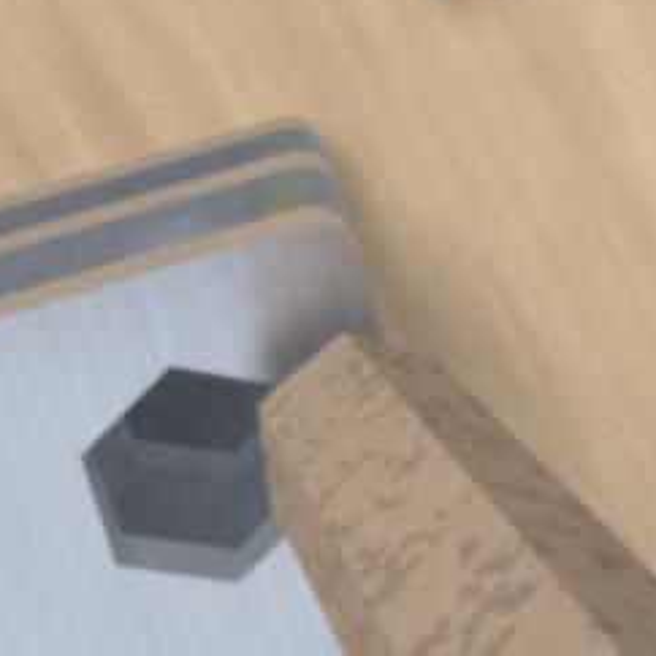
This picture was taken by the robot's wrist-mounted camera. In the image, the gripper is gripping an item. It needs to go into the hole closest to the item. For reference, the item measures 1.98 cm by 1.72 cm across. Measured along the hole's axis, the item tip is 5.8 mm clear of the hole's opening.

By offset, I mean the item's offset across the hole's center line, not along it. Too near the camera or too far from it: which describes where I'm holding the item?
Too near the camera.

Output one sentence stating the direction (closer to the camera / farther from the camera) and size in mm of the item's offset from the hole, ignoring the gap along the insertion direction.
The item is 4 mm closer to the camera.

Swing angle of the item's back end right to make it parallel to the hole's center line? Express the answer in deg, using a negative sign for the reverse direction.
-7.5

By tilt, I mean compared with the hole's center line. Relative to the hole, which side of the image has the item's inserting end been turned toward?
Left

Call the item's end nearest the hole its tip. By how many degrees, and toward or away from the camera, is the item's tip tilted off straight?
3.6 degrees, away from the camera.

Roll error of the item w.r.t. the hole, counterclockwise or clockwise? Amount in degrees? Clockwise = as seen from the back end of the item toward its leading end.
8.2° clockwise

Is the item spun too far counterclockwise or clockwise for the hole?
Clockwise

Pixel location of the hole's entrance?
(205, 476)

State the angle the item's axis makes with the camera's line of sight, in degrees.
20.8

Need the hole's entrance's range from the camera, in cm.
17.3 cm

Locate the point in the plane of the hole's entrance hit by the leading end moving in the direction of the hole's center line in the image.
(350, 408)

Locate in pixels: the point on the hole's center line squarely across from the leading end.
(205, 501)
